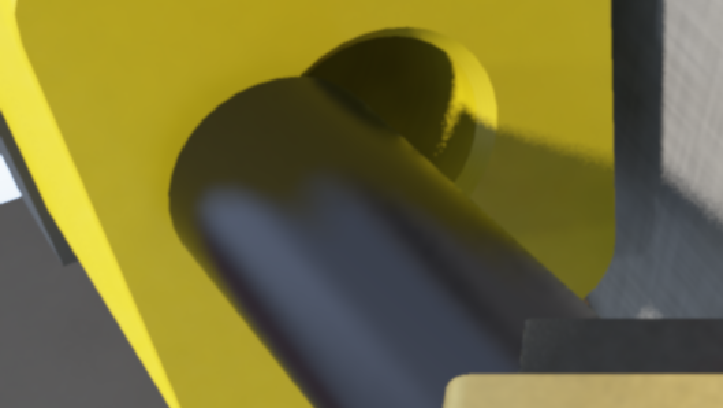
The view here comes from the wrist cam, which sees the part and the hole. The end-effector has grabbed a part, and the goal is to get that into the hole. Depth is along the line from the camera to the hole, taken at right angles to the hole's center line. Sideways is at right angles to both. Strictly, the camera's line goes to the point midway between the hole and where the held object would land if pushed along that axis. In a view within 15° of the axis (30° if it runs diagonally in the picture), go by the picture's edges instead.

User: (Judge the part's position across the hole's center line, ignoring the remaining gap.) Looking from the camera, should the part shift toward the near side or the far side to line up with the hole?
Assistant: Far side
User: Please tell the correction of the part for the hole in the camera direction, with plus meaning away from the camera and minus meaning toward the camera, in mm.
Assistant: +8.6 mm
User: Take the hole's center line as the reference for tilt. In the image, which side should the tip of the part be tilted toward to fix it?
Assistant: Right
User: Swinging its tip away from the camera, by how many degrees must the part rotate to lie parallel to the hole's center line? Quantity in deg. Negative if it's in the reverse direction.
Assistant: 1
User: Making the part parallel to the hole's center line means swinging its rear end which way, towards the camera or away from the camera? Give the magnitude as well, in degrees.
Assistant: 1 degree towards
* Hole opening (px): [385, 150]
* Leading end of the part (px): [282, 182]
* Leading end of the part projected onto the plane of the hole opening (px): [275, 173]
